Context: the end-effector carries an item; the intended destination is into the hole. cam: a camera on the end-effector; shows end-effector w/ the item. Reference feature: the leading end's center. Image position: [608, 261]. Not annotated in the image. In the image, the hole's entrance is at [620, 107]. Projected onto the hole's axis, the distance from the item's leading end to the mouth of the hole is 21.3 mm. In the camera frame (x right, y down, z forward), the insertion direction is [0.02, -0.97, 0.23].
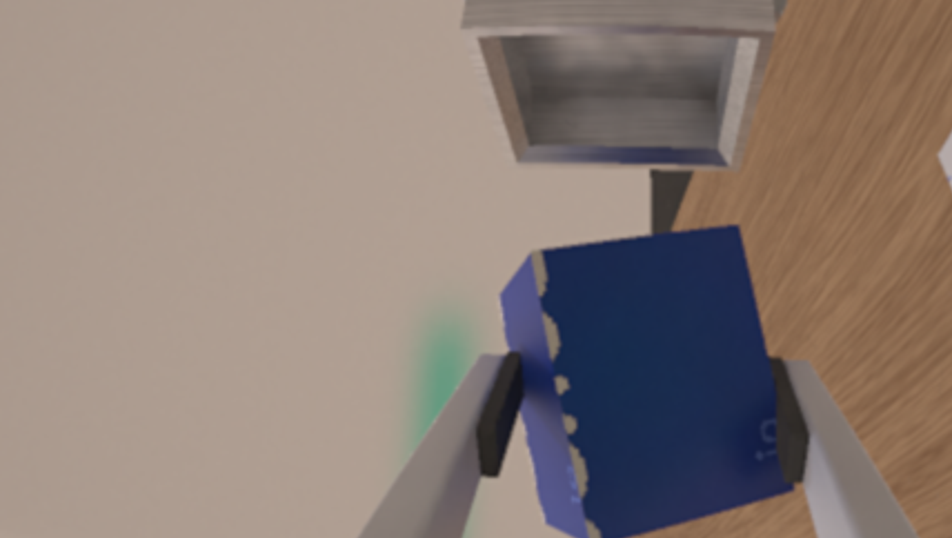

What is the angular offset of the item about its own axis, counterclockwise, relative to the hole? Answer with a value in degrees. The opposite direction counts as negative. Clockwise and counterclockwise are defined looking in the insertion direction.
-18
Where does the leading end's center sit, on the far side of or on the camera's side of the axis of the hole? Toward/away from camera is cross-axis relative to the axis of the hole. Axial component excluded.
Far side
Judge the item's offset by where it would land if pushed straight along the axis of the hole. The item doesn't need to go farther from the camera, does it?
No, it doesn't.
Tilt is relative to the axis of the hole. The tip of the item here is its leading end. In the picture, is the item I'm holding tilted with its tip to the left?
Yes
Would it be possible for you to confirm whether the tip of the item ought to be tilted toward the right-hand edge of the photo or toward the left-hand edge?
It ought to be tilted toward the right-hand edge.
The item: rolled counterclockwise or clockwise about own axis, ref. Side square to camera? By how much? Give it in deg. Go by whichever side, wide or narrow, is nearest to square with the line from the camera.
19 deg clockwise
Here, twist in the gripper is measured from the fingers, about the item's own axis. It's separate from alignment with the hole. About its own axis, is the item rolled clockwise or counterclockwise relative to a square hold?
Clockwise
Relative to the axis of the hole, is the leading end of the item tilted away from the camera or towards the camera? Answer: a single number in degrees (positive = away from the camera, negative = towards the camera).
-10
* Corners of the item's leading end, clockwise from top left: [530, 250], [738, 223], [664, 269], [497, 295]
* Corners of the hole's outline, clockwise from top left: [496, 45], [740, 47], [718, 160], [528, 157]
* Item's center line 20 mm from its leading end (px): [640, 418]
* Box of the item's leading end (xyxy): [497, 223, 738, 295]
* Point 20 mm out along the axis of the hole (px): [615, 245]
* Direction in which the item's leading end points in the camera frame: [-0.20, -0.98, 0.04]
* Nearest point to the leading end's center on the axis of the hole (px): [615, 255]
